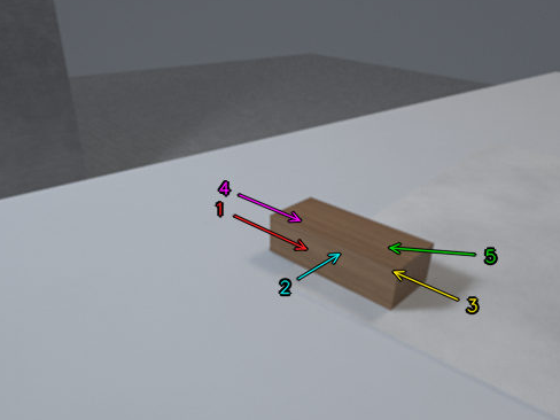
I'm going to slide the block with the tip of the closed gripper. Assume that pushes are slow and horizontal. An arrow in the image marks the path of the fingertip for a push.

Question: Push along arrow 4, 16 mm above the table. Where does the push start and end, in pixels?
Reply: From [239, 195] to [299, 220]

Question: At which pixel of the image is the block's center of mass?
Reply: [346, 247]

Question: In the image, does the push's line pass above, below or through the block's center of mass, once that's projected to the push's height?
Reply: Through it

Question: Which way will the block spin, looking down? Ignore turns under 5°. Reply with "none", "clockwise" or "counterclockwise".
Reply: none
